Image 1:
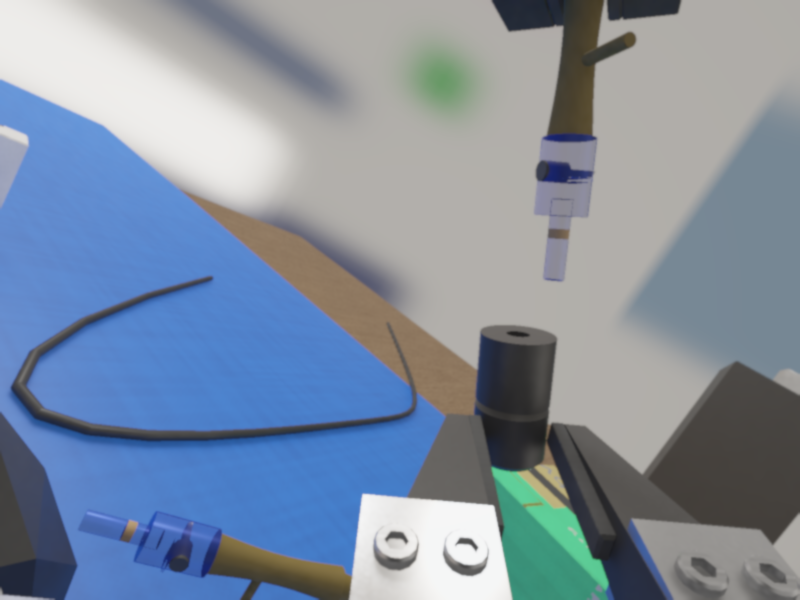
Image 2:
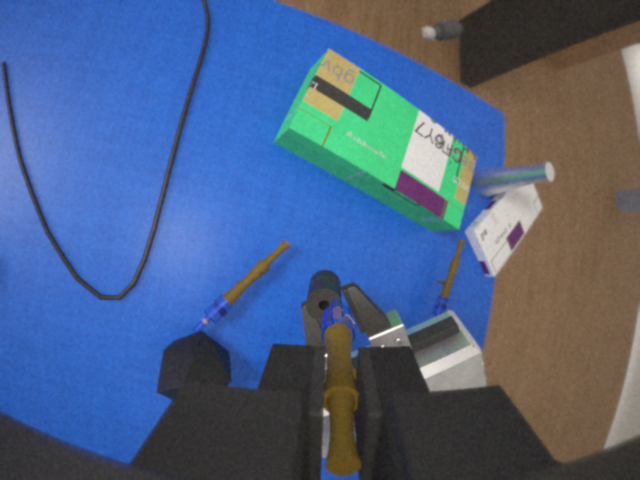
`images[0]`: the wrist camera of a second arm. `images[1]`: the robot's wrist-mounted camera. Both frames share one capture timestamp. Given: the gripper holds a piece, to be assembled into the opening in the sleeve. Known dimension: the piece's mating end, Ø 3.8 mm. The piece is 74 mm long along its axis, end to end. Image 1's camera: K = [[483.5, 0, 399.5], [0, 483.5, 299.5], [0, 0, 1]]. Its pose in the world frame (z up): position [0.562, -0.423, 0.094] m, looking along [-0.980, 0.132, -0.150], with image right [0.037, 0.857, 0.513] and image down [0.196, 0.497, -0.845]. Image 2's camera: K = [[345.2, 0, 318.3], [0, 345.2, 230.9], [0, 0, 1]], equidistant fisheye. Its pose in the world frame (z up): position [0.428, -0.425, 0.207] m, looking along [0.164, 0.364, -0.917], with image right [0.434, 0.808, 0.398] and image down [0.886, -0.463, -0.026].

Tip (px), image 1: (553, 279)
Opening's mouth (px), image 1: (518, 334)
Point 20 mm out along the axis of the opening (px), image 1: (528, 225)
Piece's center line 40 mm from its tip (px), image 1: (578, 52)
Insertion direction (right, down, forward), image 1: [-0.04, 0.98, 0.19]
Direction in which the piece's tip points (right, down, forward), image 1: [-0.06, 0.98, 0.17]
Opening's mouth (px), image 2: (323, 305)
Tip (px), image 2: (336, 303)
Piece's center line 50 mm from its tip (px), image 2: (340, 385)
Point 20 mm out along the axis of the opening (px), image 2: (322, 329)
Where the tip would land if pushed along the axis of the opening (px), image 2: (336, 292)
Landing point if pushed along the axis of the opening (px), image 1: (548, 331)
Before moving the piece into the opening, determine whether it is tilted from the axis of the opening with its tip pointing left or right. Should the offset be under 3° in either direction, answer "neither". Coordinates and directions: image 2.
neither
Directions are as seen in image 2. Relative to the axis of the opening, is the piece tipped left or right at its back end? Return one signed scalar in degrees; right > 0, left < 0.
0
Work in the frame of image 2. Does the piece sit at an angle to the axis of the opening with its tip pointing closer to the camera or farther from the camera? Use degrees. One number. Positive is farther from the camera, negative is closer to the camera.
2
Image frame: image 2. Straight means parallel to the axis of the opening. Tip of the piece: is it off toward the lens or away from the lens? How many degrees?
Away from the lens, 2°
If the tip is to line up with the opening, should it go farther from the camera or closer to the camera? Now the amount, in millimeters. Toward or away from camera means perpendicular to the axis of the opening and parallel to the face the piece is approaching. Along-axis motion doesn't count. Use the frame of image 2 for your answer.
Farther, 5.3 mm
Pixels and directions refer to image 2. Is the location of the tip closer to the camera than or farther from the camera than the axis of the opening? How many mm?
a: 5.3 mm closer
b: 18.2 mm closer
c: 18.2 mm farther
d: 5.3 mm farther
a
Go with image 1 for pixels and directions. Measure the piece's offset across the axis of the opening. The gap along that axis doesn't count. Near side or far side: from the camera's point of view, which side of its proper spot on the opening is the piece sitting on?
Far side
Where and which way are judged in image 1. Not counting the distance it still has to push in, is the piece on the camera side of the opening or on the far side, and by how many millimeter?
On the far side, 4.7 mm.
